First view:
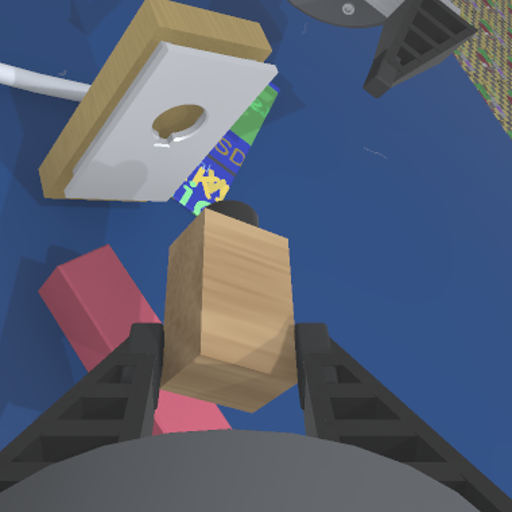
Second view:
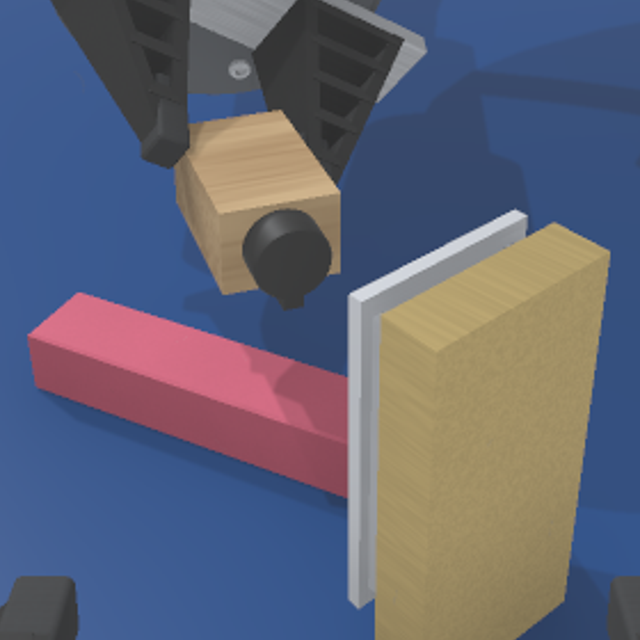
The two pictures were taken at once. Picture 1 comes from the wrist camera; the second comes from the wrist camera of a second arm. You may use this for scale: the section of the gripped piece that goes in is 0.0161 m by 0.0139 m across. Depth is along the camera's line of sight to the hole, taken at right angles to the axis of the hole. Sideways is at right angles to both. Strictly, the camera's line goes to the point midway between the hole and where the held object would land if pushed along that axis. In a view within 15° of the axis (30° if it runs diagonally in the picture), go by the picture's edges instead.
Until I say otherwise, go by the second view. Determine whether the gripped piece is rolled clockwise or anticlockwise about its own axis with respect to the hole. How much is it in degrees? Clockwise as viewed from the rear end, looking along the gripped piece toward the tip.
0.9° anticlockwise
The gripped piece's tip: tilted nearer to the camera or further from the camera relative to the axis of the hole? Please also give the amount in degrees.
15.1° nearer
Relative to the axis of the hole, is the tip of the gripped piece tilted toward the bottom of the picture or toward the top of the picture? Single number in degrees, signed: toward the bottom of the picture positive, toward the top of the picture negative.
+15.3
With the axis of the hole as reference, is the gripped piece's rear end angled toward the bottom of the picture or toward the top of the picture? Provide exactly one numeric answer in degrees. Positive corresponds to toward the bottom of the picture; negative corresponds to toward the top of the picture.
-15.3
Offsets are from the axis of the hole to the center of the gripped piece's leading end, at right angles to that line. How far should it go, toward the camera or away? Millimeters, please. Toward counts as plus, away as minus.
-4 mm
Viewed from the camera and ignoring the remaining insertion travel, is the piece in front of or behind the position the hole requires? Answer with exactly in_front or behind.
in_front
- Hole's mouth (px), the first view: (179, 123)
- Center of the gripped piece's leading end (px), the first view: (228, 218)
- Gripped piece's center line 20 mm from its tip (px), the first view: (228, 293)
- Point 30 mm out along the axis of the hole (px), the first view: (214, 222)
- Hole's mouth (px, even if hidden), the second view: (428, 381)
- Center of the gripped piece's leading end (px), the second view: (294, 265)
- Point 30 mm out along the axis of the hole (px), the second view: (301, 295)
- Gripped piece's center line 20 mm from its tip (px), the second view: (259, 207)
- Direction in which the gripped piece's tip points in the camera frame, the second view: [0.34, 0.50, -0.80]
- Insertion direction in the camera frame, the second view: [0.66, 0.40, -0.63]
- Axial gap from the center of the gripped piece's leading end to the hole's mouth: 32 mm
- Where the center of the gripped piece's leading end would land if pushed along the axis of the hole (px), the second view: (430, 355)
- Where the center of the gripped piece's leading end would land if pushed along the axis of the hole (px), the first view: (189, 111)
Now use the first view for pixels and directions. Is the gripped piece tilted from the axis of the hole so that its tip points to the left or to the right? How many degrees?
16.0° right
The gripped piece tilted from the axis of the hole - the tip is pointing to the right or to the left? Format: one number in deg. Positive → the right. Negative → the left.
+16.0
